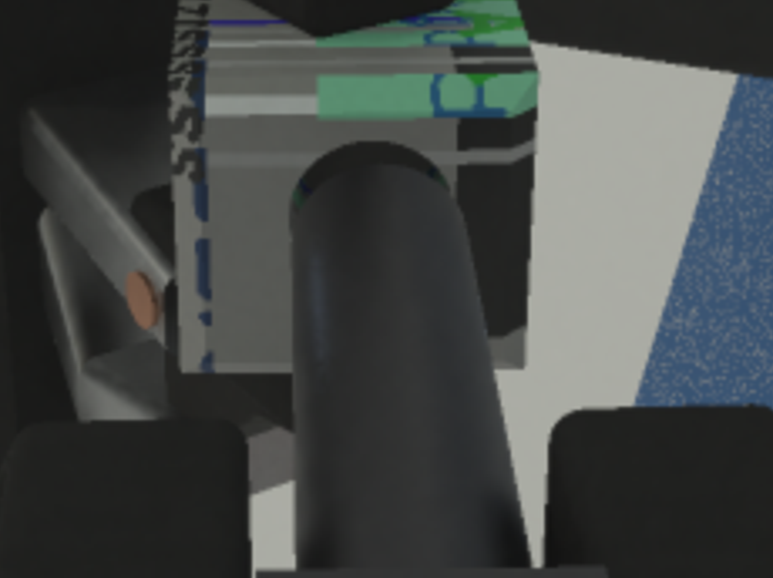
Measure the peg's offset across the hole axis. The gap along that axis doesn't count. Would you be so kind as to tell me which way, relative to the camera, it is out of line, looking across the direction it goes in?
Toward the camera
